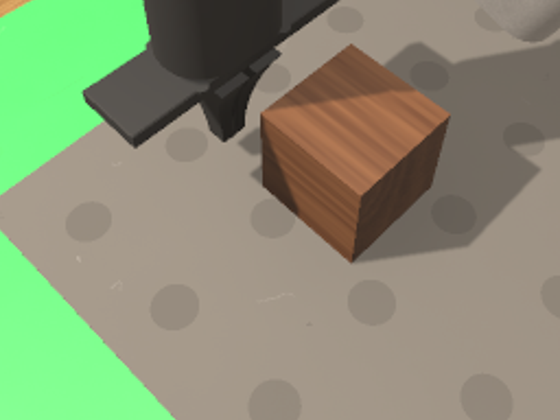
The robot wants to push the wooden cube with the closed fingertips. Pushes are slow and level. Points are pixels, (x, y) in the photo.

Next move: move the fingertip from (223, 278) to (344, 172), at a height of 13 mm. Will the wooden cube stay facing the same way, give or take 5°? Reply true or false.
true
